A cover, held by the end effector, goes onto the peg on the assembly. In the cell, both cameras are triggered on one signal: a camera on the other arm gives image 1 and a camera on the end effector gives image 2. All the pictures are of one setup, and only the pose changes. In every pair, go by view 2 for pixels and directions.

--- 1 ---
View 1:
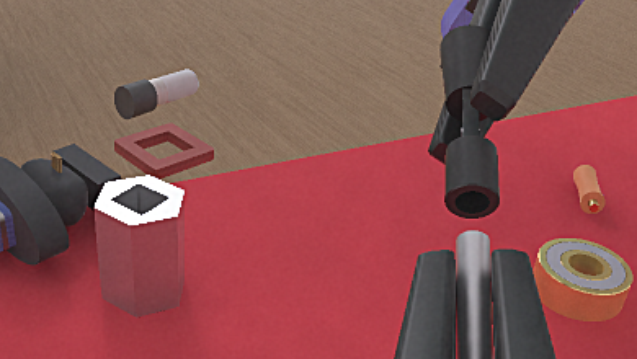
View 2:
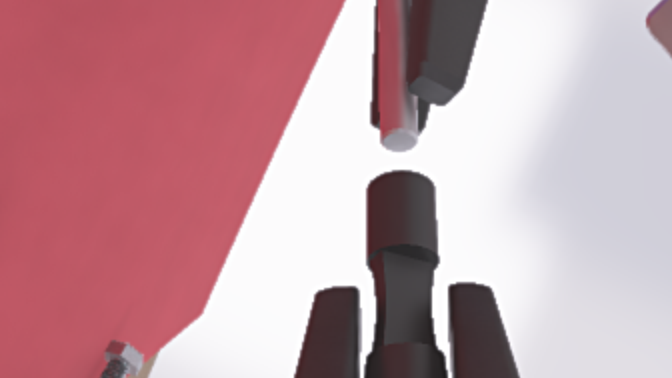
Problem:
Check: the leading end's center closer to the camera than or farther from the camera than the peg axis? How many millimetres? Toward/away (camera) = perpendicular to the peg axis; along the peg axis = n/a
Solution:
0 mm
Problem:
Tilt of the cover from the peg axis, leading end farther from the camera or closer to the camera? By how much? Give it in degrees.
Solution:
0.0 degrees
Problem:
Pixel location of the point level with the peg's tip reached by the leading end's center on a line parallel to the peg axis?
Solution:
(399, 142)
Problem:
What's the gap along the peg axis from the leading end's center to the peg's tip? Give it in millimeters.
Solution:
9 mm

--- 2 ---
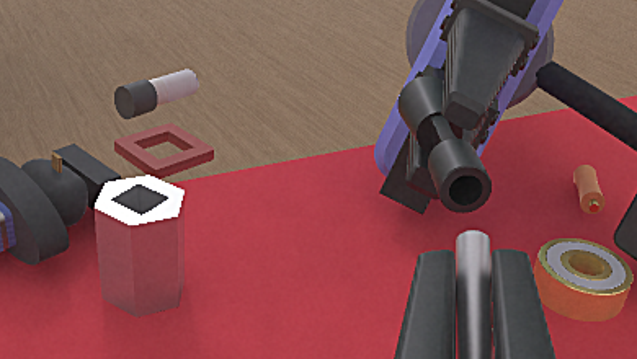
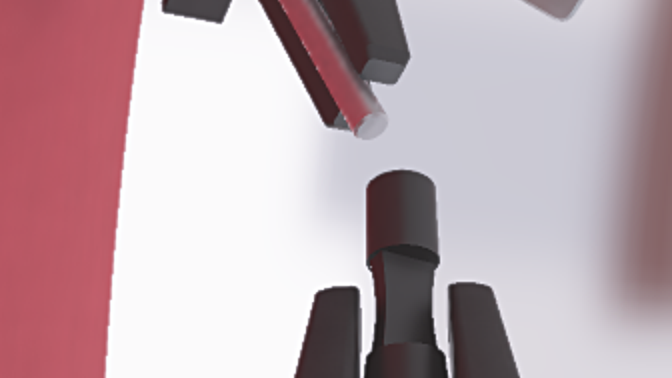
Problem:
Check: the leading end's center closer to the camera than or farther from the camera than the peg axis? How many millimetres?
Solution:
farther, 1 mm
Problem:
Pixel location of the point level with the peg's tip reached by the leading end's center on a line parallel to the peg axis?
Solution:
(369, 133)
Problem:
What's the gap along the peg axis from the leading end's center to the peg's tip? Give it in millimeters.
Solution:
12 mm
